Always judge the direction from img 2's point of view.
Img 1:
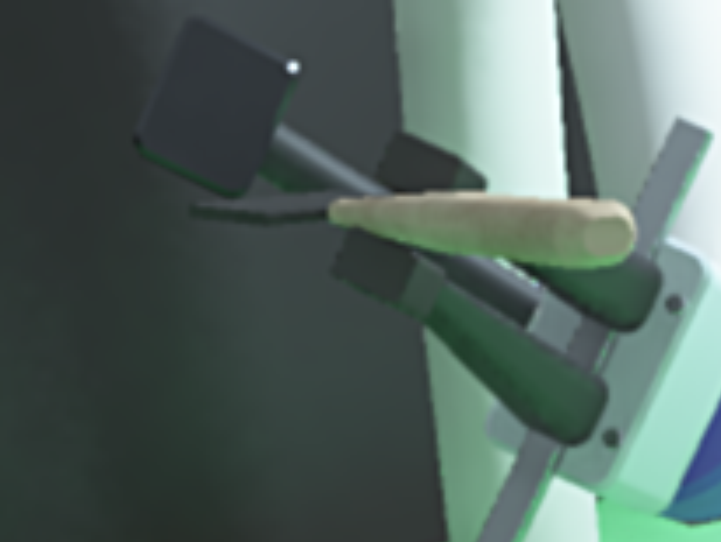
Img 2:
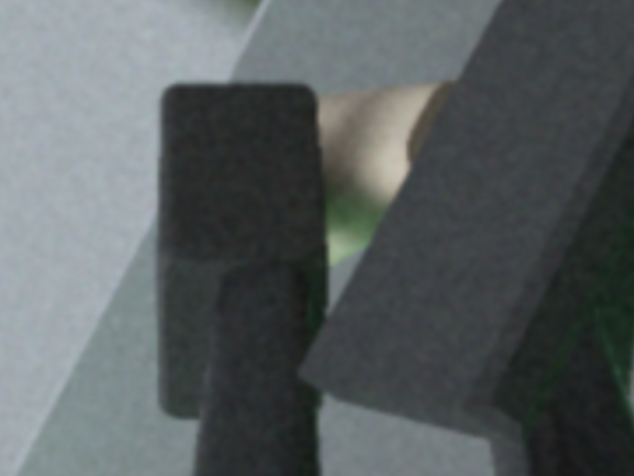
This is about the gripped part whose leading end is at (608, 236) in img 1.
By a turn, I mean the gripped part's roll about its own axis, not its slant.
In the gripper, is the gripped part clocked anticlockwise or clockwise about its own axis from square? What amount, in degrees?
clockwise, 31°
